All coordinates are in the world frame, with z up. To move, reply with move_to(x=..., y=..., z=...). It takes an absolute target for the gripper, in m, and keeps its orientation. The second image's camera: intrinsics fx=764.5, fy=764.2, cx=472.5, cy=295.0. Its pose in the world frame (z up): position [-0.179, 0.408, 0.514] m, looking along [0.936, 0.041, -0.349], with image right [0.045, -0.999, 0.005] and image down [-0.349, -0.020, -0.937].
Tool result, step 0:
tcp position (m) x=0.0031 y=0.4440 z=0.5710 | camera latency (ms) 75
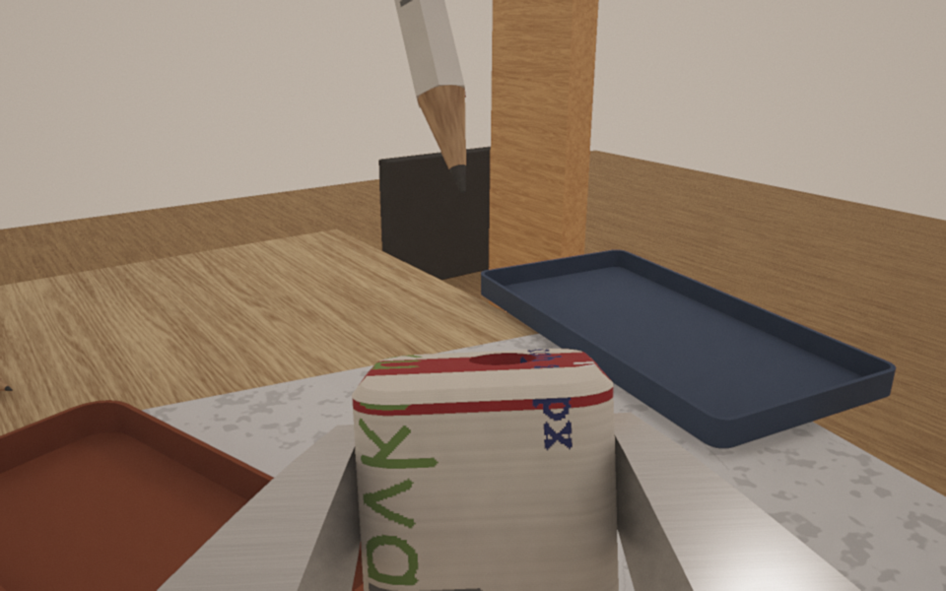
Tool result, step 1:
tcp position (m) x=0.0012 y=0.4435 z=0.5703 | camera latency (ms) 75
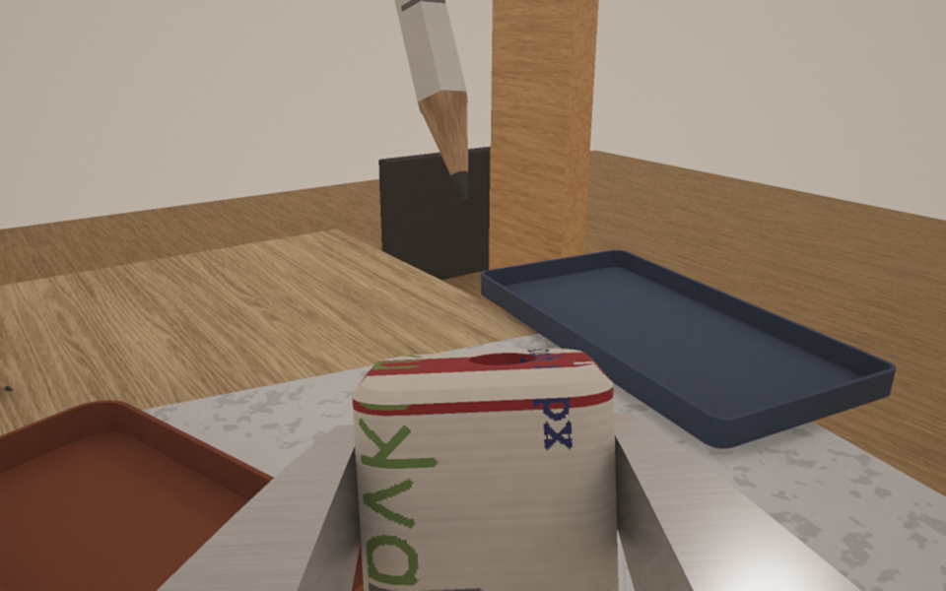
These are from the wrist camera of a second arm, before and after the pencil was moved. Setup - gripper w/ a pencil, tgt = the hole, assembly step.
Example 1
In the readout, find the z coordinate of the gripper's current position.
0.5703 m

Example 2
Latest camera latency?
75 ms

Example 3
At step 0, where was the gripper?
x=0.0031 y=0.4440 z=0.5710

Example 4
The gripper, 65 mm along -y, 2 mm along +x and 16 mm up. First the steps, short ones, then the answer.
Now at x=0.0012 y=0.4435 z=0.5703
Move by x=0.0020 y=-0.0650 z=0.0160
x: 0.0012 + 0.0020 = 0.0032
y: 0.4435 - 0.0650 = 0.3785
z: 0.5703 + 0.0160 = 0.5863
=> move_to(x=0.0032, y=0.3785, z=0.5863)

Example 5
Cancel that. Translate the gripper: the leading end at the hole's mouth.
move_to(x=-0.0003, y=0.4366, z=0.5412)
